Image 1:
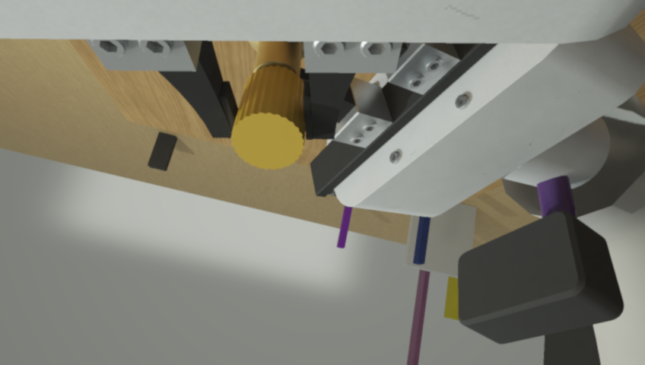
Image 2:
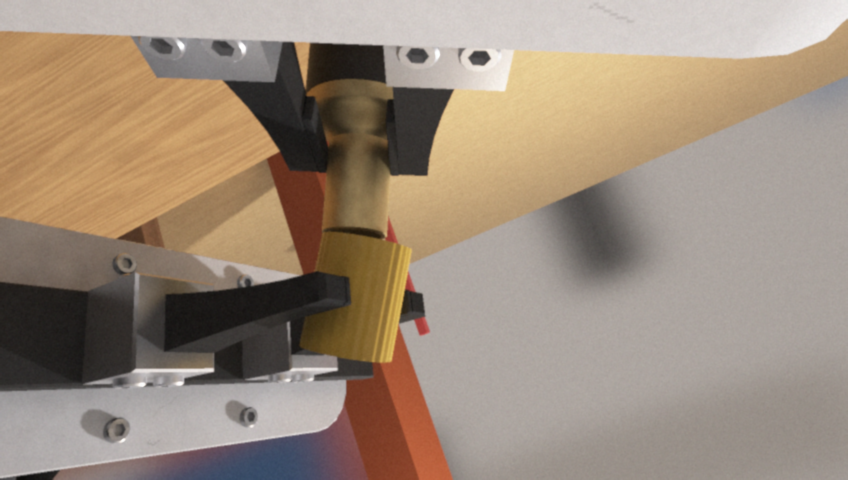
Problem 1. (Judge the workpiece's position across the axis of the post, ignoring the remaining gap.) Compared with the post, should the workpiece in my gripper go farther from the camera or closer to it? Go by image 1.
It should go closer to the camera.
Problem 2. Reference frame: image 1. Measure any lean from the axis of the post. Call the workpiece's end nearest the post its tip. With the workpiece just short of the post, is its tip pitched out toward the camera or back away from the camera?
Back away from the camera
